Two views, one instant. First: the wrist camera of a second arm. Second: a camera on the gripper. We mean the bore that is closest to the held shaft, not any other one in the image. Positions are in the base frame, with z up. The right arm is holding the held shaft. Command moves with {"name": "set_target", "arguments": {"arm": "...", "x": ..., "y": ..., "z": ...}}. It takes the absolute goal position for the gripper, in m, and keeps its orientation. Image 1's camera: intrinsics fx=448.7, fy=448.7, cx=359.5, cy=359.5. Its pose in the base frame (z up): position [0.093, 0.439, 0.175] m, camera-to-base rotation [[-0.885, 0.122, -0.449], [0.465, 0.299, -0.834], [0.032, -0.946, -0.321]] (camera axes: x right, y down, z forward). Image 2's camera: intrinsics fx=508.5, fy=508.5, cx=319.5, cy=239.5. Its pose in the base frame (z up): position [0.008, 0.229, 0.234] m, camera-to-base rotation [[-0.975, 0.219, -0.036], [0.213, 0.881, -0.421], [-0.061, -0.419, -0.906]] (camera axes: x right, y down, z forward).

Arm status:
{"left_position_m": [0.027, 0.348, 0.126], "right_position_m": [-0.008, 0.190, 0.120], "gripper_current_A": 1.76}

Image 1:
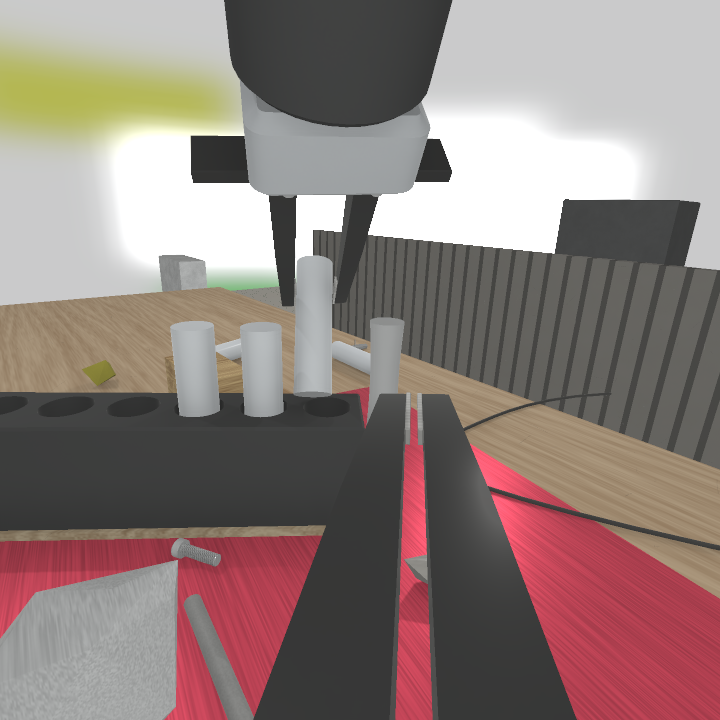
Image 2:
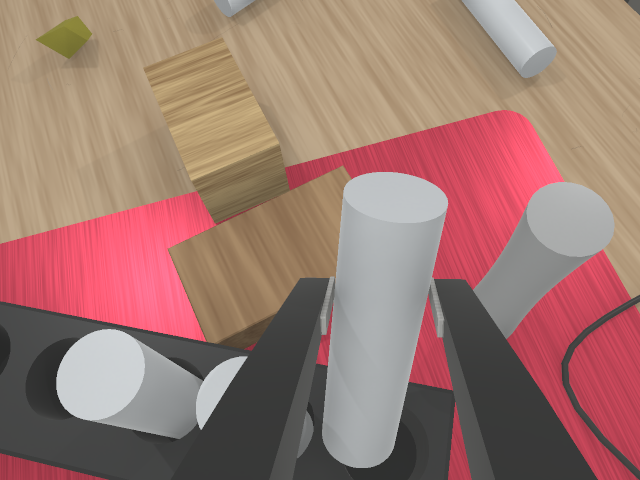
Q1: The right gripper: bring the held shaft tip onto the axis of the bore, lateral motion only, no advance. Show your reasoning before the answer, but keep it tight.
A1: Now at [-0.008, 0.190, 0.120]
Move by [-0.007, 0.005, 0.000]
x: -0.008 - 0.007 = -0.015
y: 0.190 + 0.005 = 0.195
z: 0.120 + 0.000 = 0.120
So: {"name": "set_target", "arguments": {"arm": "right", "x": -0.015, "y": 0.195, "z": 0.120}}
